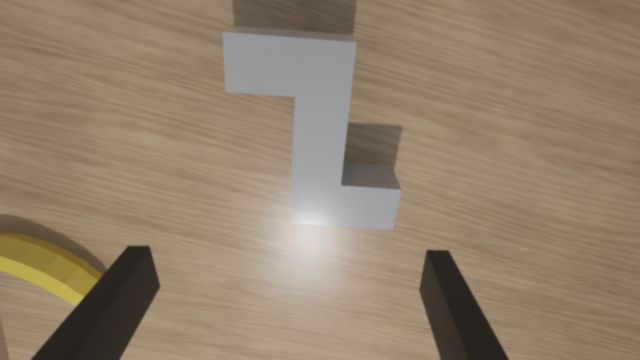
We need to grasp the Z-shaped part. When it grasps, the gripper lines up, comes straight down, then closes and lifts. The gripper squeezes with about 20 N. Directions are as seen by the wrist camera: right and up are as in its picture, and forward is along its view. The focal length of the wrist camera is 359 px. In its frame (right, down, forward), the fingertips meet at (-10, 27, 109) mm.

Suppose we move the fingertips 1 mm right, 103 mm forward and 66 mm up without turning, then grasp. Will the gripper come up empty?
No
